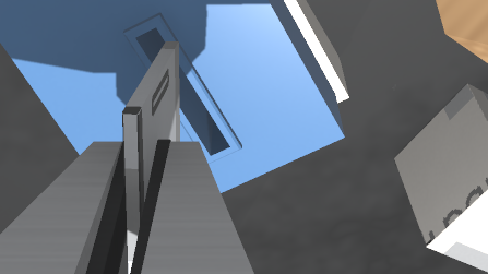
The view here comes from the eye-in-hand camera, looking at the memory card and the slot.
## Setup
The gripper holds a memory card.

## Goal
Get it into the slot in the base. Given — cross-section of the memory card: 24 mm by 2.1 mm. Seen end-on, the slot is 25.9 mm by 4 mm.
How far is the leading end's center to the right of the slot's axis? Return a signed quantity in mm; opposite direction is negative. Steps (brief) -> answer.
Leading end at (173, 110), slot at (184, 93)
Gap along the axis ≈ 4.2 mm
Pushed straight in, it lands at (175, 98)
Its miss has a component of 7.7 px to the left
Scale that way ≈ 5.87 px/mm
Offset = 7.7 / 5.87 = 1.3 mm
Answer: -1.3
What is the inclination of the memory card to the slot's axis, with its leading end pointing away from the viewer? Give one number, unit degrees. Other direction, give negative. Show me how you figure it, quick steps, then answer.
Leading end at (173, 110)
30 mm back along its center line: (135, 193)
If it were straight, that would be at (155, 224)
The difference has a component of 25.4 px toward the viewer
At about 6.35 px/mm, that's 25.4 / 6.35 = 4.0 mm
Its rear end leans asin(4.0 / 30) = 8° that way, so its leading end points away from the viewer
Answer: +8
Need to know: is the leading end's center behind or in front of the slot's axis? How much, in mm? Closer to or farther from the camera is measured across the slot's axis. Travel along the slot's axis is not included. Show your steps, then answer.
Leading end at (173, 110), slot at (184, 93)
Gap along the axis ≈ 4.2 mm
Pushed straight in, it lands at (175, 98)
Its miss has a component of 5.6 px away from the viewer
Scale that way ≈ 5.18 px/mm
Offset = 5.6 / 5.18 = 1.1 mm
Answer: behind, 1.1 mm
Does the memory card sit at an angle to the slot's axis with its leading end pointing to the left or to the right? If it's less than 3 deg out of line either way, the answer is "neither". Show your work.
Leading end at (173, 110)
30 mm back along its center line: (135, 193)
If it were straight, that would be at (155, 224)
The difference has a component of 23.8 px to the left
At about 7.66 px/mm, that's 23.8 / 7.66 = 3.1 mm
Its rear end leans asin(3.1 / 30) = 6° that way, so its leading end points to the right
Answer: right
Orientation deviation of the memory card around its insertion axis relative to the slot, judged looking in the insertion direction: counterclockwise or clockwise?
clockwise
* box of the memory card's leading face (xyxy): [166, 40, 181, 177]
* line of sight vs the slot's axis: 29 deg
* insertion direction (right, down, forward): [-0.01, -0.36, 0.93]
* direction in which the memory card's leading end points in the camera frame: [0.07, -0.22, 0.97]
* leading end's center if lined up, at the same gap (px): (182, 106)
